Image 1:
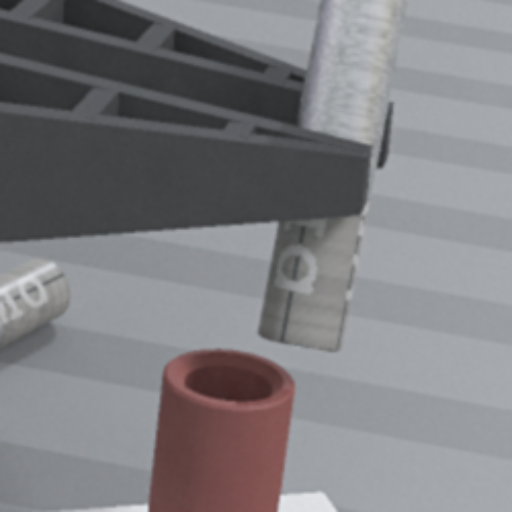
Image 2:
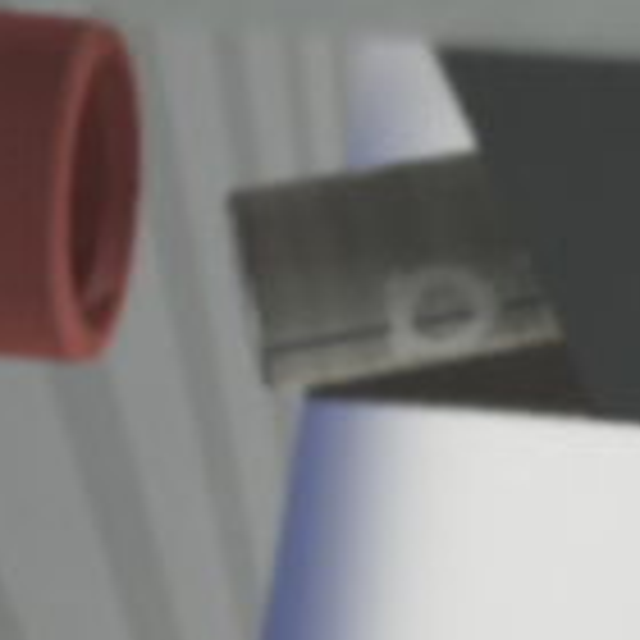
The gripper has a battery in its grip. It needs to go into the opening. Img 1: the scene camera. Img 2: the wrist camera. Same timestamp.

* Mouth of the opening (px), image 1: (229, 376)
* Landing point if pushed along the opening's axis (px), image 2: (130, 282)
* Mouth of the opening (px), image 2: (103, 194)
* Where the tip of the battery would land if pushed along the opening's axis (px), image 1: (293, 386)
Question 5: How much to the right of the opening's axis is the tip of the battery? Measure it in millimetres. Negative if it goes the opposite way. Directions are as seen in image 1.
7.9
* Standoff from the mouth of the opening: 5.8 mm
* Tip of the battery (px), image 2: (242, 292)
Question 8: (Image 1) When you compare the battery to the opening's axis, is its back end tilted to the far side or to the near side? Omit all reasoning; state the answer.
Far side
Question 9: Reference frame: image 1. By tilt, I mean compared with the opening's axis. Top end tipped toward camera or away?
away
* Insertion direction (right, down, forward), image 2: [-1.00, -0.09, -0.02]
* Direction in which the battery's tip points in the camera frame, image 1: [-0.19, 0.98, 0.01]
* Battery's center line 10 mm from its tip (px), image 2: (433, 257)
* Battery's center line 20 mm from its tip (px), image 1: (329, 182)
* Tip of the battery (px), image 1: (298, 344)
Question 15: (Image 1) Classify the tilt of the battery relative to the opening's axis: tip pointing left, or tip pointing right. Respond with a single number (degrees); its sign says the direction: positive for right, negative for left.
-3
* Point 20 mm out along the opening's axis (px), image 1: (248, 226)
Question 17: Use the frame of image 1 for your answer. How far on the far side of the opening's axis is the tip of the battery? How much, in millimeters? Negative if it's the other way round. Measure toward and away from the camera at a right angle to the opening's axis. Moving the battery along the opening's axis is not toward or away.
-0.5
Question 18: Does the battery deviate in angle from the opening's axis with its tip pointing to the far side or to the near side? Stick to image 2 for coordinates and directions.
Near side
